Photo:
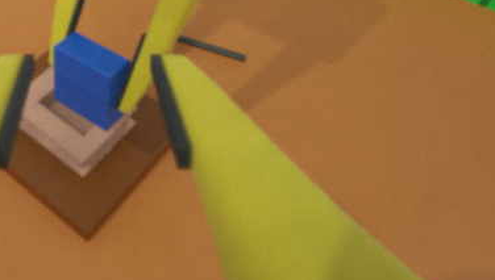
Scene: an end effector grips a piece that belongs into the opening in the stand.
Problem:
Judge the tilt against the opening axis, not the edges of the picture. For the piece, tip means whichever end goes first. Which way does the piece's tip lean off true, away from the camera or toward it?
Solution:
Toward
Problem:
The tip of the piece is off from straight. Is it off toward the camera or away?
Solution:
toward
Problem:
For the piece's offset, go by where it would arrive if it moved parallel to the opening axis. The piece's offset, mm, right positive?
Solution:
10 mm
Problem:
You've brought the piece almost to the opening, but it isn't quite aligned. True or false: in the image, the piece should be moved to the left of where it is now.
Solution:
True
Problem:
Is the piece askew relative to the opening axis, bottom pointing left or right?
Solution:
left
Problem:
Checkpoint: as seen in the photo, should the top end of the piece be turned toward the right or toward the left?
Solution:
left
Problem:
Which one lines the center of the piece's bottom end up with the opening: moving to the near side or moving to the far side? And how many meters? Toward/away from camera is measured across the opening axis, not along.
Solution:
0.027 m to the far side
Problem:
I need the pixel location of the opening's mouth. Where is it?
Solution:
(71, 107)
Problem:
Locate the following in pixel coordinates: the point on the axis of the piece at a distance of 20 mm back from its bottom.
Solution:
(90, 79)
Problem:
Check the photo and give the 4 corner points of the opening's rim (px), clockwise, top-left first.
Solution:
(37, 100), (59, 81), (105, 113), (84, 134)
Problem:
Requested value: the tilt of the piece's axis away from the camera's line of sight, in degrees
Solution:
44
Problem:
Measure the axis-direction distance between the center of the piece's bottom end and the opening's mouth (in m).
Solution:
0.037
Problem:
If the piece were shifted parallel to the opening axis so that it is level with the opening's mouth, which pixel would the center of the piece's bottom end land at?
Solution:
(89, 145)
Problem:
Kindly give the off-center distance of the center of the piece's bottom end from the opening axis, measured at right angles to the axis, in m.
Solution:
0.029
